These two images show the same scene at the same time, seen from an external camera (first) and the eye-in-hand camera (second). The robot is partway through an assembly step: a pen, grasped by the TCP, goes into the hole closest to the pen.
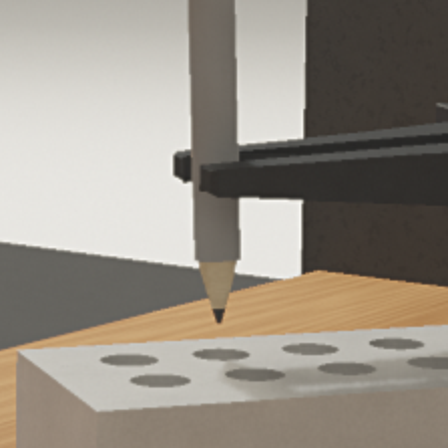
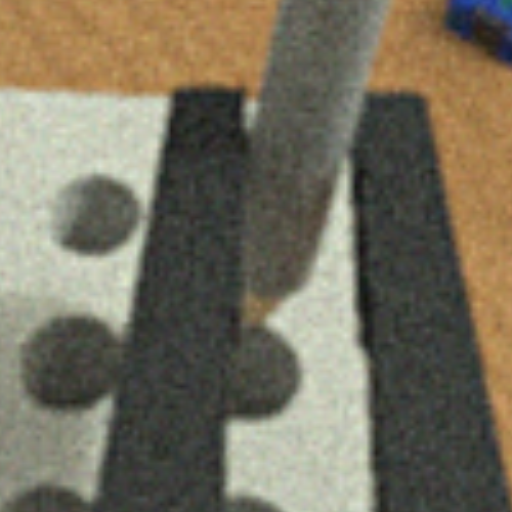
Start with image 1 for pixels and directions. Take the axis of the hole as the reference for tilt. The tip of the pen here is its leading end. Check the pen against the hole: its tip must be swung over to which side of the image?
Left
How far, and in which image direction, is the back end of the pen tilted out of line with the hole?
2° to the left
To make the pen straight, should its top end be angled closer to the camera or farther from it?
It should be angled closer to the camera.
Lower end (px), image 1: [219, 323]
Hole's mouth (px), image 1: [221, 354]
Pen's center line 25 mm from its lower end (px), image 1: [215, 193]
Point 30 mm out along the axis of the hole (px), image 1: [223, 200]
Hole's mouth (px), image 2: [248, 371]
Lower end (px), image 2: [251, 332]
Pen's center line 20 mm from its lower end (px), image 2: [282, 207]
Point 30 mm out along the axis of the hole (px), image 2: [261, 183]
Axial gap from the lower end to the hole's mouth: 6.0 mm
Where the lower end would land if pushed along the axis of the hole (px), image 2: [248, 366]
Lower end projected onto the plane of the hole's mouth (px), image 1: [218, 354]
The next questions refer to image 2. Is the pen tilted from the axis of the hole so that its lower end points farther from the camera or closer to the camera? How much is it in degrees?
0 deg
